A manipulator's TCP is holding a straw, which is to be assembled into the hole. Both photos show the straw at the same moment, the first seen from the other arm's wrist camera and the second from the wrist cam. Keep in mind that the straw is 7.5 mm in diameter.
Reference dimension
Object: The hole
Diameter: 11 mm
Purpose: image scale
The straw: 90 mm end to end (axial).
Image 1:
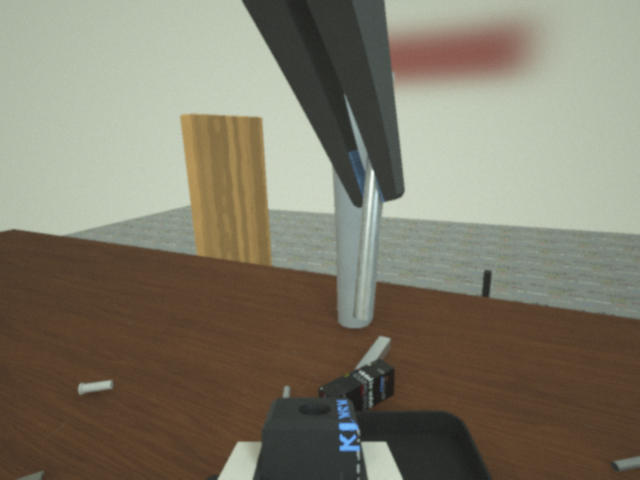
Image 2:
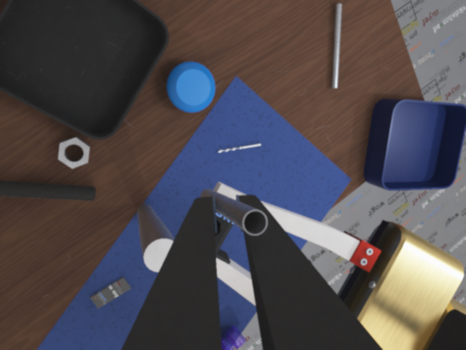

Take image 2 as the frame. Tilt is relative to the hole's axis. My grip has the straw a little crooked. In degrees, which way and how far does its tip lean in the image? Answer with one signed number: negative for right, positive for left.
9°
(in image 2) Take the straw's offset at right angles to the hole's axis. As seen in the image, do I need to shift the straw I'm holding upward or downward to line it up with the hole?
downward
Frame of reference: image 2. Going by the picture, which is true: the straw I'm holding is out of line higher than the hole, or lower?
higher
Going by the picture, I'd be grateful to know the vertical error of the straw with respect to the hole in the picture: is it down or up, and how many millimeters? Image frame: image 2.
Up, 22.3 mm
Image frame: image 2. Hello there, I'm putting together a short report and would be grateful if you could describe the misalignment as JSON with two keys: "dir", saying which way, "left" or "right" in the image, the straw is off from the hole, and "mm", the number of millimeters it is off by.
{"dir": "left", "mm": 2.7}
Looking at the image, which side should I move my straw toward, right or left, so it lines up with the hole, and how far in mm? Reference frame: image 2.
Right, 2.7 mm
